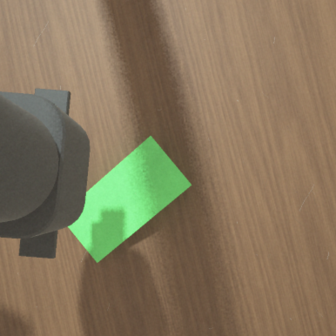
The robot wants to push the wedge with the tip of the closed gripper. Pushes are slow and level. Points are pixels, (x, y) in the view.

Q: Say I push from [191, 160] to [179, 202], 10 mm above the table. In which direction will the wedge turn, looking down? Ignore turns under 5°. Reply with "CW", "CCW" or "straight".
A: CW
